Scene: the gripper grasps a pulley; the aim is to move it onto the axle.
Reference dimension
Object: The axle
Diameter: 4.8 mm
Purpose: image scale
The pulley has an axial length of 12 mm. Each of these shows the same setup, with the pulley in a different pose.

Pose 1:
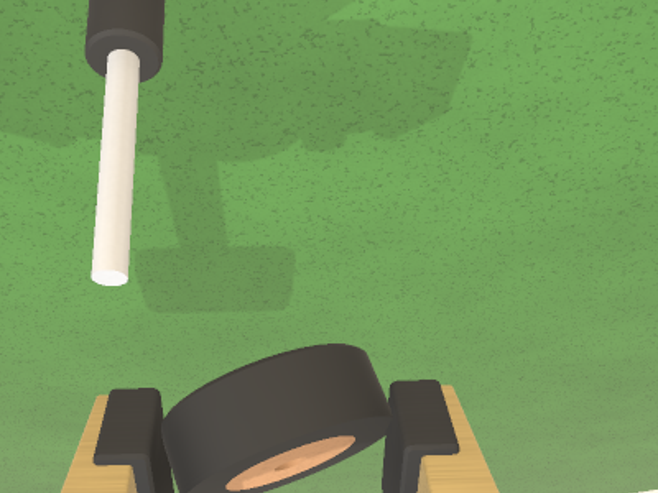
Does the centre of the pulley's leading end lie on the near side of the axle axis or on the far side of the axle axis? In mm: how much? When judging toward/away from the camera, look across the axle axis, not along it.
17.7 mm to the far side

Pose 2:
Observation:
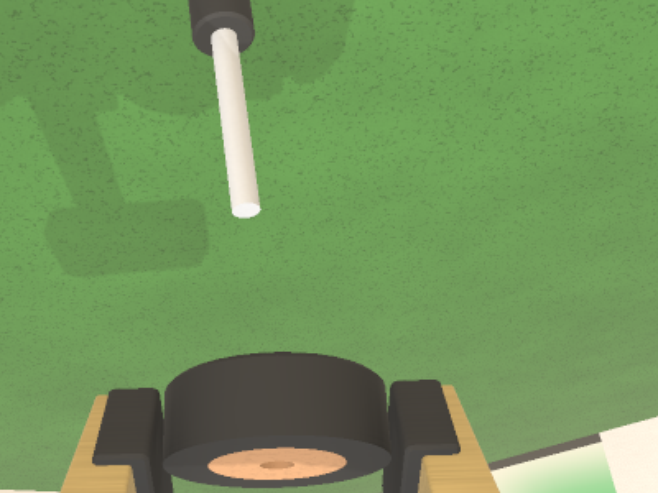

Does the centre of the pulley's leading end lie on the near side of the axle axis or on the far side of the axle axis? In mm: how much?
1.3 mm to the far side

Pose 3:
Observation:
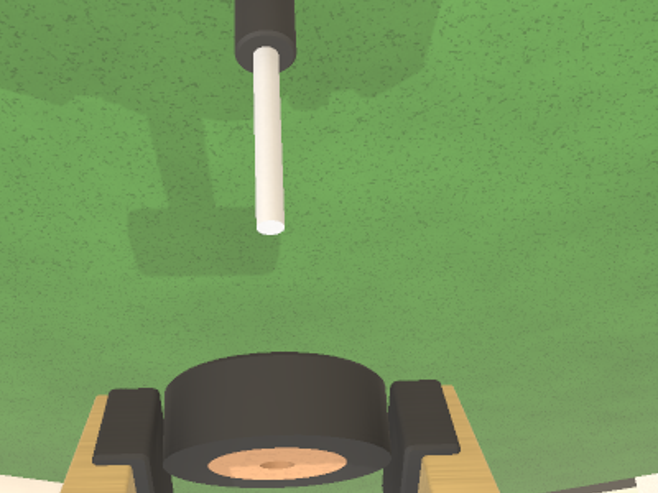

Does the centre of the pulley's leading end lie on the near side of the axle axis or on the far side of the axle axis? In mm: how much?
0.1 mm to the near side

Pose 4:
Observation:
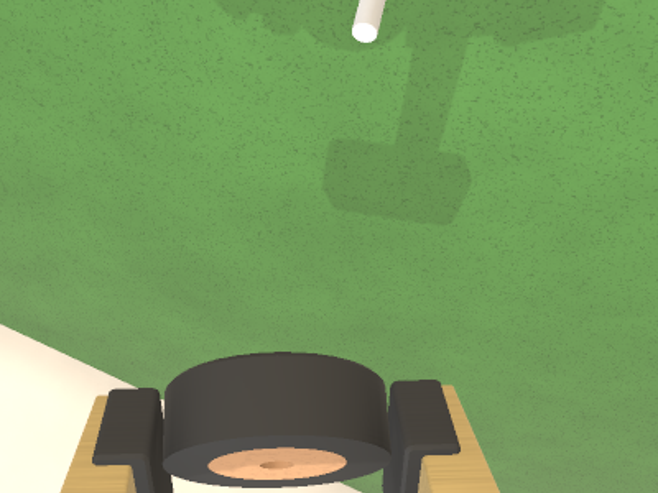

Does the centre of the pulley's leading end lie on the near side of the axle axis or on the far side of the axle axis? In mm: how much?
1.9 mm to the far side

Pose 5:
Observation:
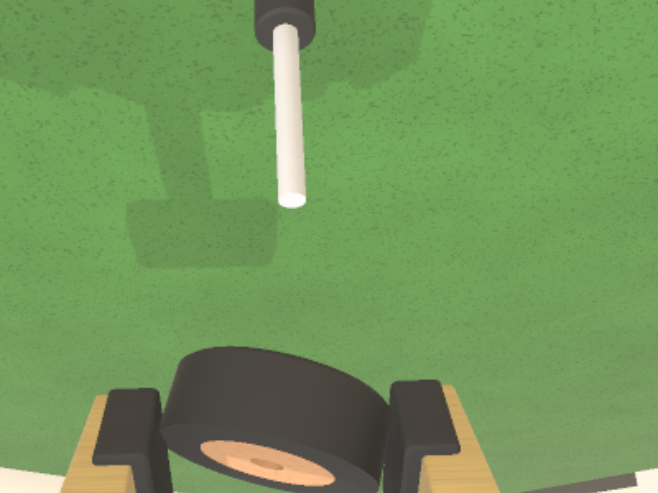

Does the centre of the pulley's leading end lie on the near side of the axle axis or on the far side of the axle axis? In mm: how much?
0.2 mm to the far side

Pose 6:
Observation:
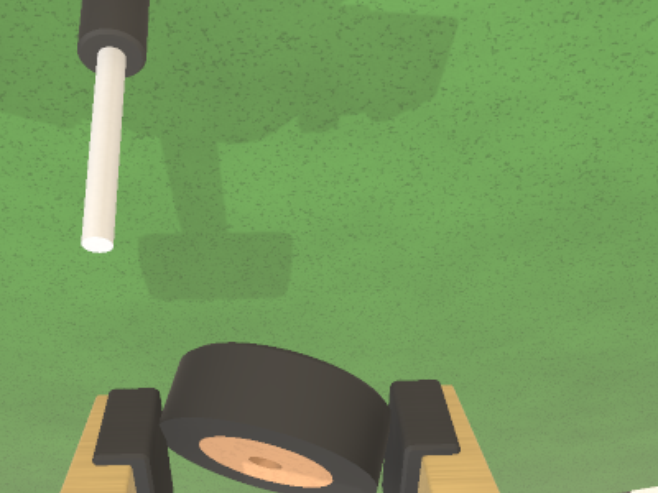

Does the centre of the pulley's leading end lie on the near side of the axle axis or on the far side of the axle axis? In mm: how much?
6.8 mm to the far side

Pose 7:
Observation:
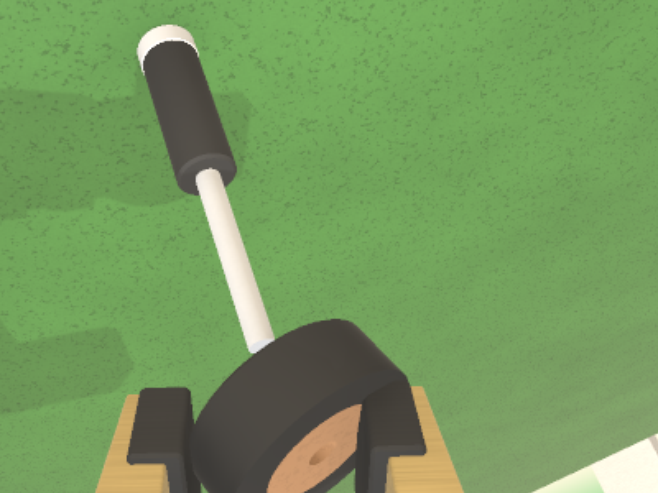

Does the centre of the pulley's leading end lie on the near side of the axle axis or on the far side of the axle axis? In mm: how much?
4.5 mm to the near side

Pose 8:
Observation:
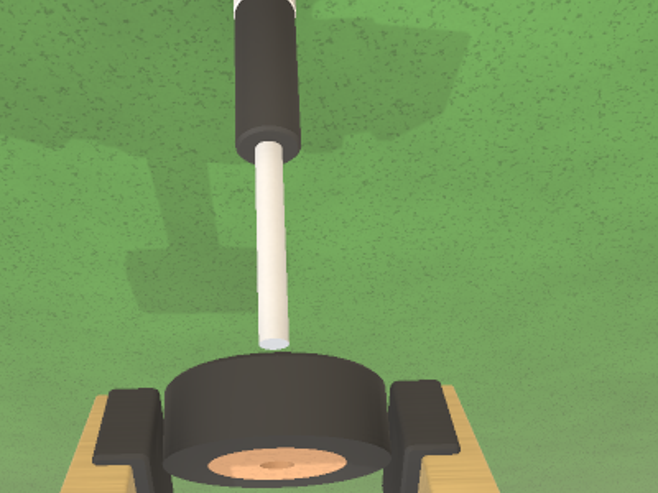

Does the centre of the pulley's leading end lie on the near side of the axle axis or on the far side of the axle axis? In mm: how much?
0.0 mm
